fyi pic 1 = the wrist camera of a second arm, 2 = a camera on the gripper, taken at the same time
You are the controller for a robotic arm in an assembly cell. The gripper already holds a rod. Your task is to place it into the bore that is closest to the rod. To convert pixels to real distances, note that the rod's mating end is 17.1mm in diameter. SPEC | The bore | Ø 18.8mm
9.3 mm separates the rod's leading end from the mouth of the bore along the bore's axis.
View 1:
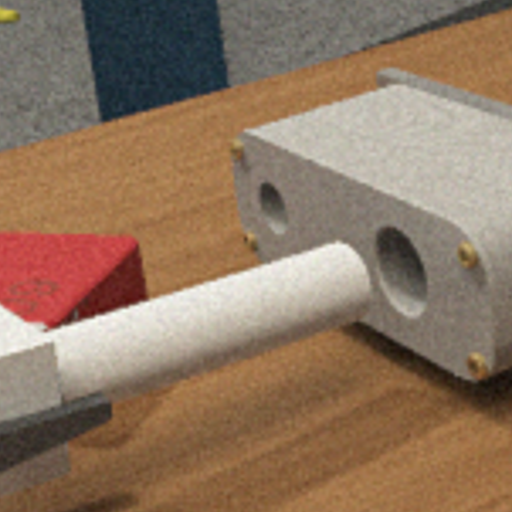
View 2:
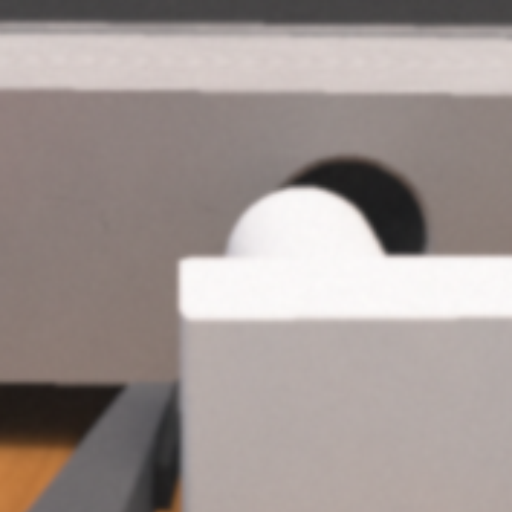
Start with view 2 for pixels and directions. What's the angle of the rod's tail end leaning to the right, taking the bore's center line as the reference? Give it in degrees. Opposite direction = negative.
4.9
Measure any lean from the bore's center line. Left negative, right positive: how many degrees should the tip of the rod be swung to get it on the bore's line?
4.9°
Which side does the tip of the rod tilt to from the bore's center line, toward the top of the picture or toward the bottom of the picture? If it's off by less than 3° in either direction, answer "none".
down
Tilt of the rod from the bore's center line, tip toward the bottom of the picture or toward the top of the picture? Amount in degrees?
4.1° down
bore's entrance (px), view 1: [399, 271]
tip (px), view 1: [350, 280]
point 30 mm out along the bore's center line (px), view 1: [278, 316]
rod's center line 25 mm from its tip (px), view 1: [252, 312]
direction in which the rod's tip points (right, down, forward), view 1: [0.84, -0.19, 0.50]
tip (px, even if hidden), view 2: [301, 262]
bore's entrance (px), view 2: [347, 240]
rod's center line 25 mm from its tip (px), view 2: [314, 304]
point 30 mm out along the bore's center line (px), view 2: [344, 307]
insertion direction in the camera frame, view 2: [0.07, -0.24, 0.97]
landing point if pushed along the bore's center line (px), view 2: [303, 243]
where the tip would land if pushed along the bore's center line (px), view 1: [386, 267]
